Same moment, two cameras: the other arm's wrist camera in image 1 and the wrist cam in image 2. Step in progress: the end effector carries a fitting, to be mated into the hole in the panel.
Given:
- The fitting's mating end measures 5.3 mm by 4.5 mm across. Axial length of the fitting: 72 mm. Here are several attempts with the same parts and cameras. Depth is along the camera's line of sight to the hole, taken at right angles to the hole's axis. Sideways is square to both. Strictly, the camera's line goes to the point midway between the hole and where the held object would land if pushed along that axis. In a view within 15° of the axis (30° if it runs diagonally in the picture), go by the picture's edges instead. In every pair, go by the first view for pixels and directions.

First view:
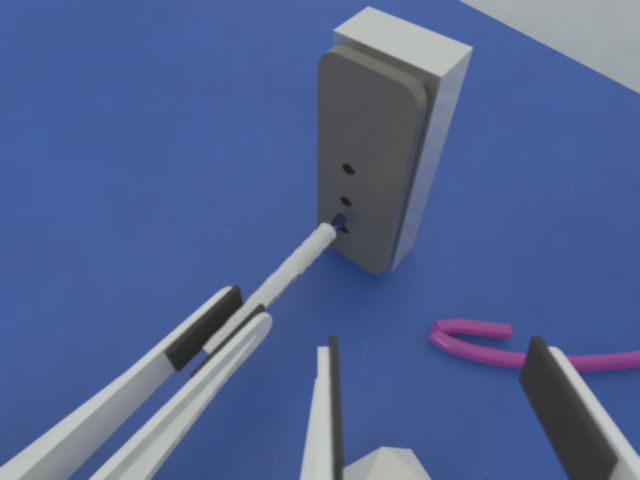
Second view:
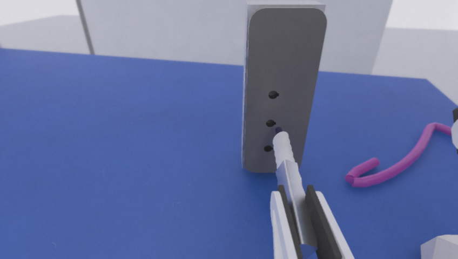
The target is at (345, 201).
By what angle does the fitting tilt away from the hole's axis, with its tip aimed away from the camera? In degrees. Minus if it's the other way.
-5

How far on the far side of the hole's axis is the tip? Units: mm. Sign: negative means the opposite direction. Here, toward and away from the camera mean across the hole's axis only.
-1.6

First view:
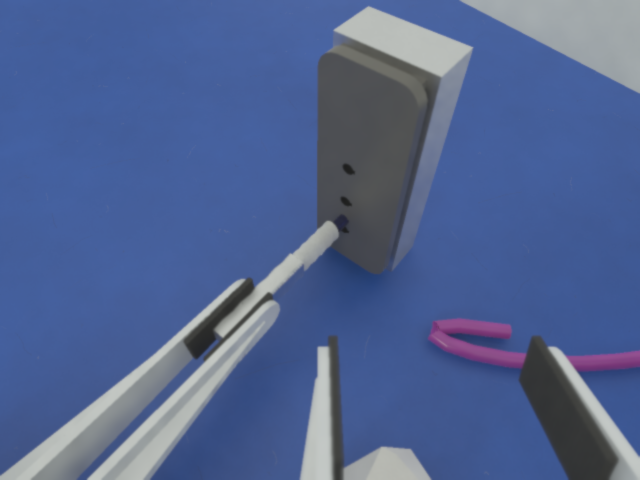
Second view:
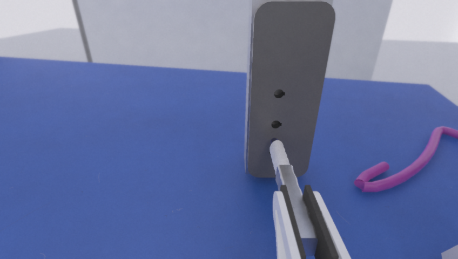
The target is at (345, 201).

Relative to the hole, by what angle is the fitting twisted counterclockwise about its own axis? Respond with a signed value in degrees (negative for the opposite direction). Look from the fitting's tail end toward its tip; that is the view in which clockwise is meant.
0

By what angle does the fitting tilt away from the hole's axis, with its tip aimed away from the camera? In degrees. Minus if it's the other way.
1

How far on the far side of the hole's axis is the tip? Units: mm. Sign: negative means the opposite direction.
9.9

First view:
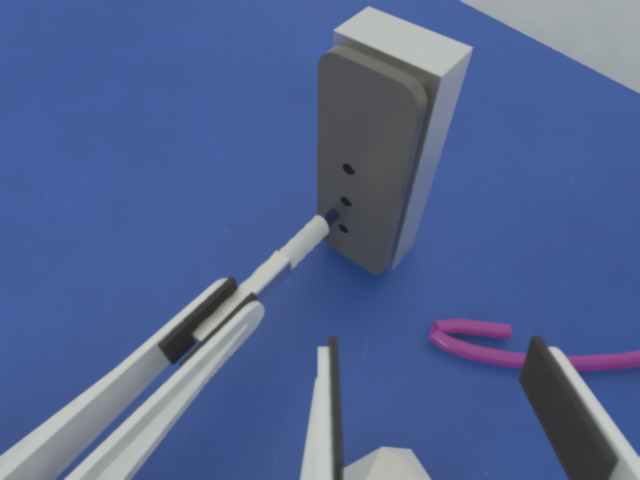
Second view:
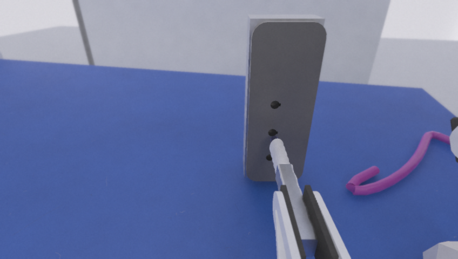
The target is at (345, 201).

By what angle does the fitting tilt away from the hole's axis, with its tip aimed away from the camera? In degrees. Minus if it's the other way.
0

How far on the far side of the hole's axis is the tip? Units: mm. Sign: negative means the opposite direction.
0.0

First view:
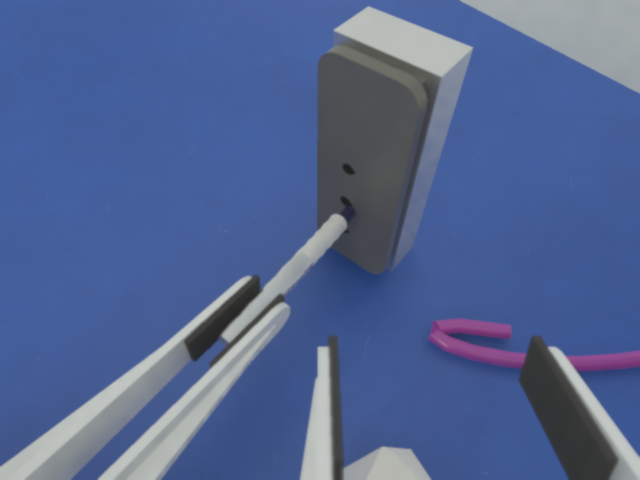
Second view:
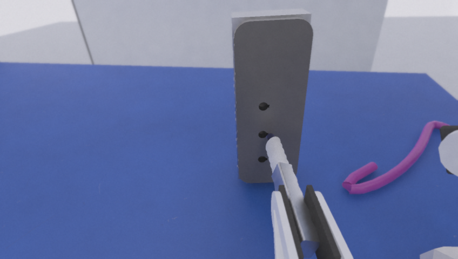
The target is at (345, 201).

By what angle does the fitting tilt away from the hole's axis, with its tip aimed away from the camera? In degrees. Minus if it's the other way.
1

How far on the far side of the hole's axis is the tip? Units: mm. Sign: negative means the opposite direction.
-1.6

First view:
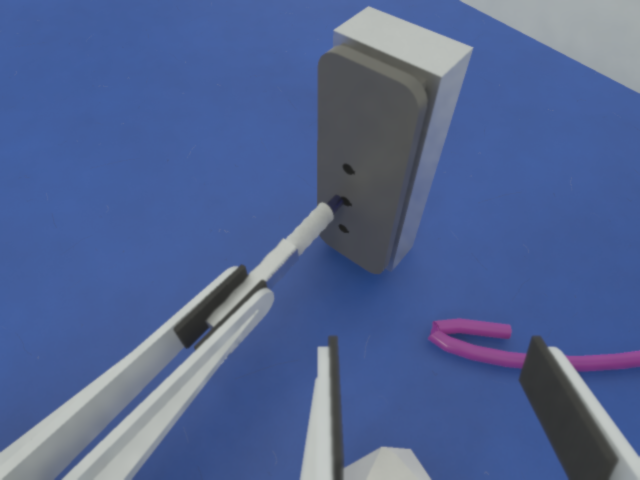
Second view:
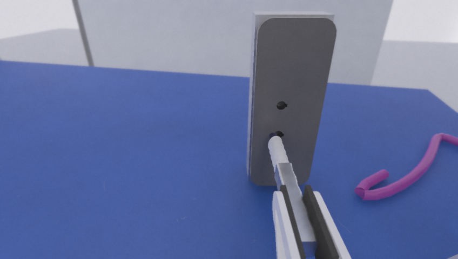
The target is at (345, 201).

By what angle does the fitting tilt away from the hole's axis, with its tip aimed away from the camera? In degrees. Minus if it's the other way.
-2

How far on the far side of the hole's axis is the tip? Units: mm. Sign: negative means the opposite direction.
1.9

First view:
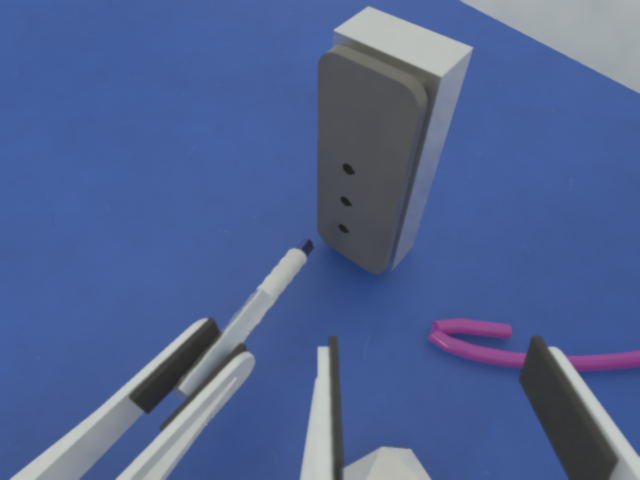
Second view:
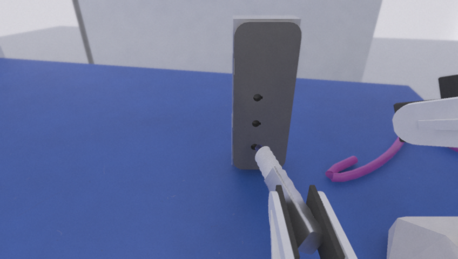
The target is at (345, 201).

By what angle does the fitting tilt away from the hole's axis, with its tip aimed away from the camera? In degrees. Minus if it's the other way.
9

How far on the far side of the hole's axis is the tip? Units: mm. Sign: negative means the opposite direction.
3.4
